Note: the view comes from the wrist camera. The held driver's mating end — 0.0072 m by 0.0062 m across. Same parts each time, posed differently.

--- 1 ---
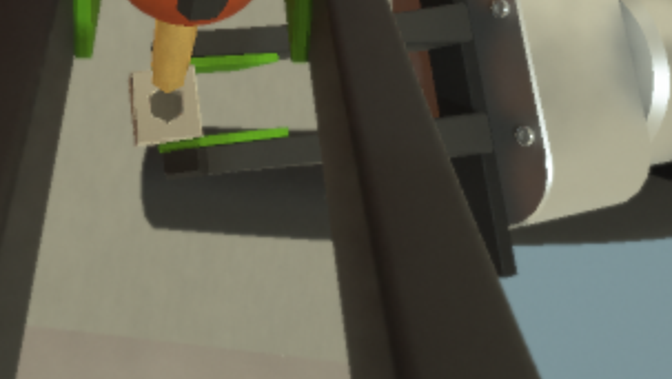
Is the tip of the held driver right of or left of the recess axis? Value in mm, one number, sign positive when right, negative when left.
-0.5
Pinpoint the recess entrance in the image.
(166, 103)

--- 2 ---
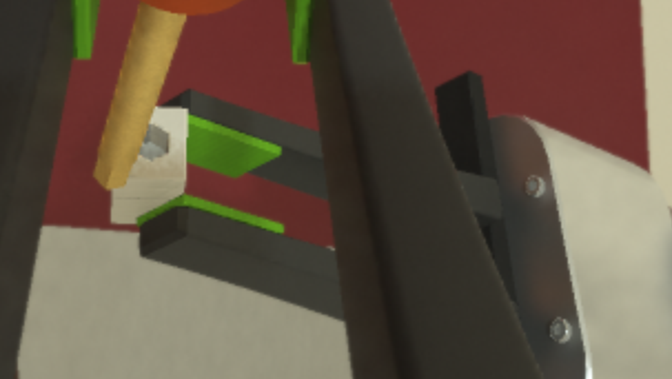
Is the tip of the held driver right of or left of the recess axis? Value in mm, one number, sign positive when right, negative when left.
-7.0
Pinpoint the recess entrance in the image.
(151, 141)

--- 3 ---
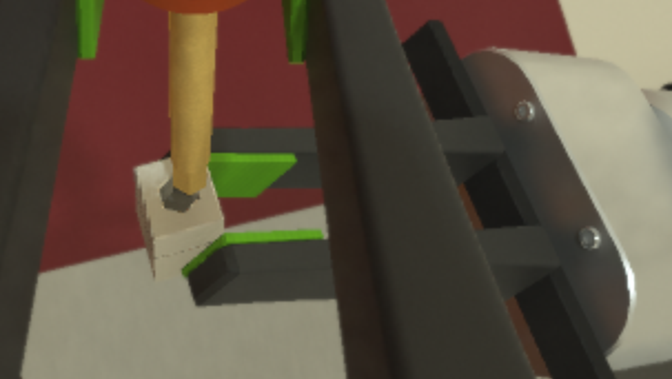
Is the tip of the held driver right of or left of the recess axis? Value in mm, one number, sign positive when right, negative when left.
+2.1
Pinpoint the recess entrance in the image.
(178, 193)

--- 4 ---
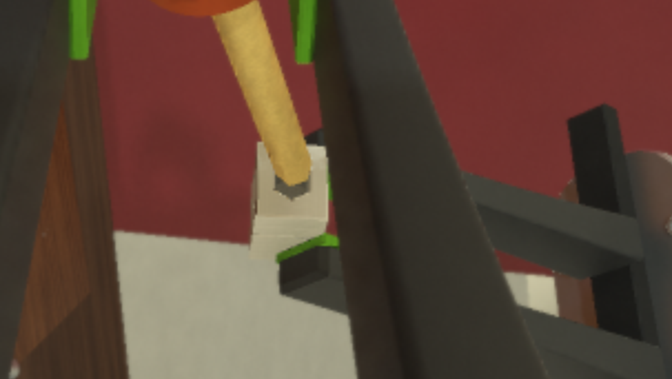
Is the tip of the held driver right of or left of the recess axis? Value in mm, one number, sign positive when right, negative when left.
0.0
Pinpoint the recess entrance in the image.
(292, 179)

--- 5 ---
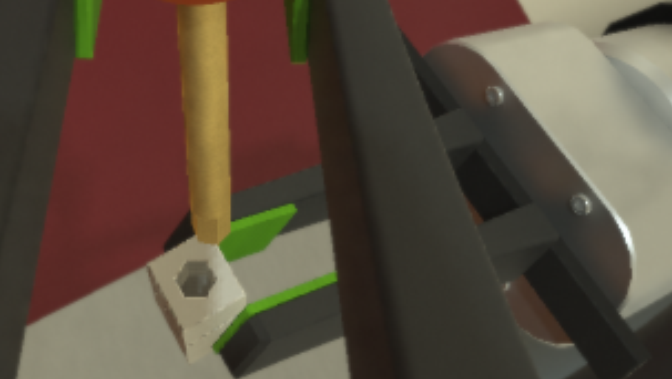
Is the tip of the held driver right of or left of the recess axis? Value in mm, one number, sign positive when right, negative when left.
+4.2
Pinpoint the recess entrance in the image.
(195, 278)

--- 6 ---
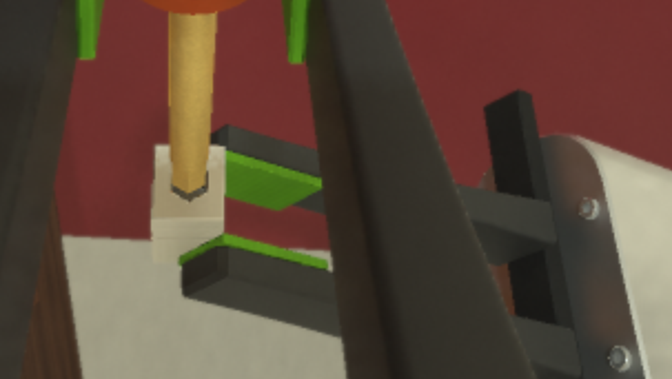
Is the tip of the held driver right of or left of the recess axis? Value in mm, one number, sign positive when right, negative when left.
0.0
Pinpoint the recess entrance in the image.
(188, 181)

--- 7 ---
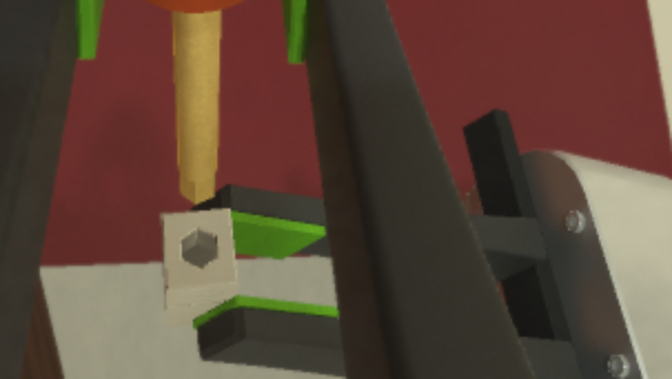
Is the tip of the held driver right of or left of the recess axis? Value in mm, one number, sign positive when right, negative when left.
-0.7
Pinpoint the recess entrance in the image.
(198, 247)

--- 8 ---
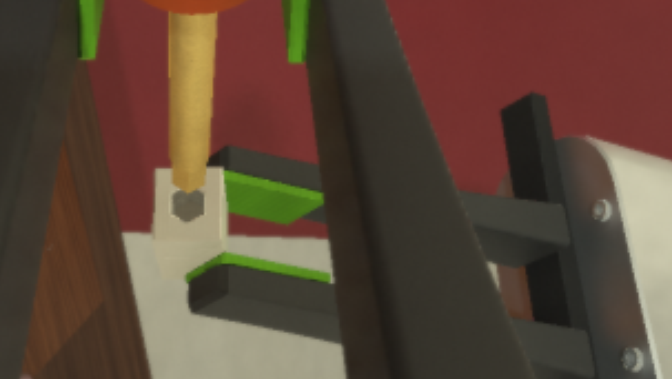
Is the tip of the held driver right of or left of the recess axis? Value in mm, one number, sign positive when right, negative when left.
+1.2
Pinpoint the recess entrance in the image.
(187, 203)
